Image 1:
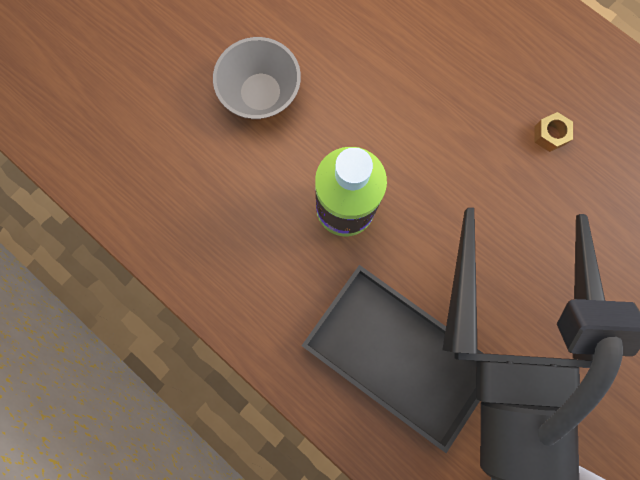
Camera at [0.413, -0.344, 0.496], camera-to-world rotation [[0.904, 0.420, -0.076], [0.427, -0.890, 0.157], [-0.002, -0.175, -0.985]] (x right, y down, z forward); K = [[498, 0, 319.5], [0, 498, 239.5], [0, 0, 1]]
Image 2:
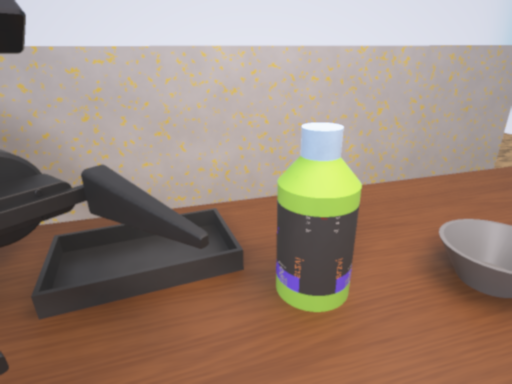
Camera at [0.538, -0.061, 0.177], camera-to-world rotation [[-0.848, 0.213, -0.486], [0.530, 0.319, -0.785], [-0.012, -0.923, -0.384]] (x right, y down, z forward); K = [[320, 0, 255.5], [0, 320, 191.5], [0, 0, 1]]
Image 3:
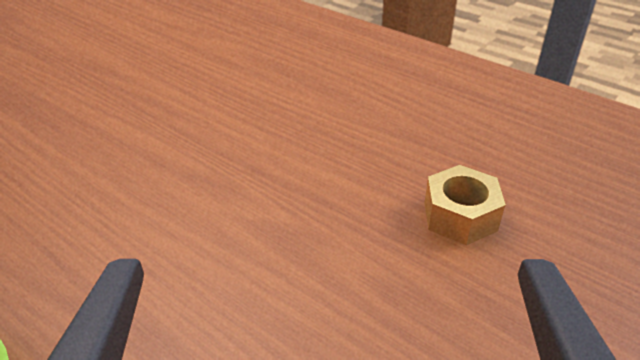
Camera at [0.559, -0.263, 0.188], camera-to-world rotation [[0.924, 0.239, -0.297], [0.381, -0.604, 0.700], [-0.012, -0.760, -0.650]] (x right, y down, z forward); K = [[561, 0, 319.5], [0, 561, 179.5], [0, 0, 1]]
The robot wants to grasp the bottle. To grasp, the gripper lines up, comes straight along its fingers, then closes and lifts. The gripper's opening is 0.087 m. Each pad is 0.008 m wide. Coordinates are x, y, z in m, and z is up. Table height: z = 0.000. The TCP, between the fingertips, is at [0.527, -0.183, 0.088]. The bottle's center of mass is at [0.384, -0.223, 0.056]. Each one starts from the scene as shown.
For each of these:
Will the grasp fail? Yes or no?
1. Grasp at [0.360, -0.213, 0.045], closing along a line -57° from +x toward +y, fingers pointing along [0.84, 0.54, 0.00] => Yes
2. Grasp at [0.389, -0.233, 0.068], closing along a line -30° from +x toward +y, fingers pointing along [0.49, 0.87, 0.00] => No
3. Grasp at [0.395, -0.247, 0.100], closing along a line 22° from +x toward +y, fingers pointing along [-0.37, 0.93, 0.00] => Yes
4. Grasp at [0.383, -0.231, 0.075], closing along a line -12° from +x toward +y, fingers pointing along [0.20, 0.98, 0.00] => No
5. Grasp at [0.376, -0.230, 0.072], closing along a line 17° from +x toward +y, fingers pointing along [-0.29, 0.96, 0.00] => No
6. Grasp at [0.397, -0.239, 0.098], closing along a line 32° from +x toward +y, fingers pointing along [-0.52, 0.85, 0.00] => Yes
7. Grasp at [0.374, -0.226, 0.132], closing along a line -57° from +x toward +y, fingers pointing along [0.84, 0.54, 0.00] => Yes
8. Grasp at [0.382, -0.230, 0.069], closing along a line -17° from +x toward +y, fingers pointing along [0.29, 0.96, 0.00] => No
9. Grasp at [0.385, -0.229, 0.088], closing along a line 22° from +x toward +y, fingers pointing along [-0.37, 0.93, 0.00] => No
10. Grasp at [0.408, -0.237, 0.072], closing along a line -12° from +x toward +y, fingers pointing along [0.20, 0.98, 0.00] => Yes
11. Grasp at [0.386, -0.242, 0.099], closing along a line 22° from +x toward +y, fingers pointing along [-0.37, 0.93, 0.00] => Yes
